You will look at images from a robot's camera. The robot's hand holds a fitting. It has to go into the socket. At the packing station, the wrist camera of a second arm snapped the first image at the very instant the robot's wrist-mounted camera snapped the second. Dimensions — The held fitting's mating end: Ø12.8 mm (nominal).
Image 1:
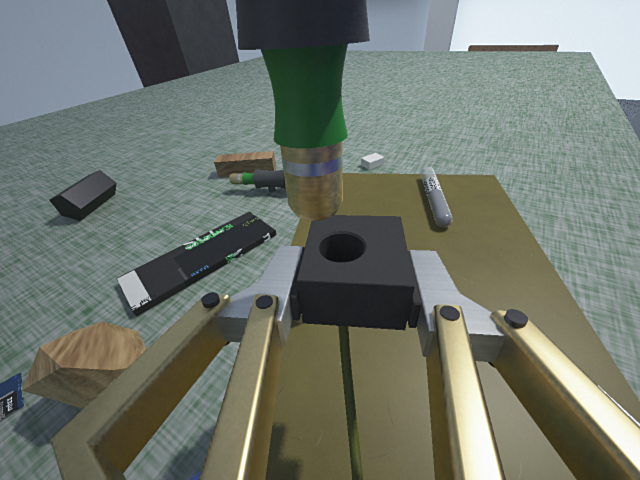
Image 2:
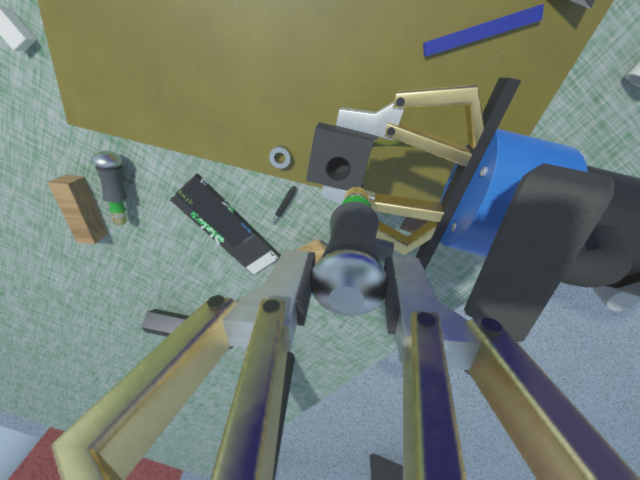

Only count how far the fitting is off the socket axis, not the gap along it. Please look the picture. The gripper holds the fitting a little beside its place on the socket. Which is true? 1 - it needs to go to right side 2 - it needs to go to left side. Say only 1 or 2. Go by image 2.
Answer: 2

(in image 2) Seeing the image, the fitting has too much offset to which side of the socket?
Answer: The right

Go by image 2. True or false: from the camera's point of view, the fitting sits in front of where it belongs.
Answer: False

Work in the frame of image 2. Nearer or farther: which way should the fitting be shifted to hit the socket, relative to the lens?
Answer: Nearer

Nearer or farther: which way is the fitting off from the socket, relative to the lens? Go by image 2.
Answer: Farther
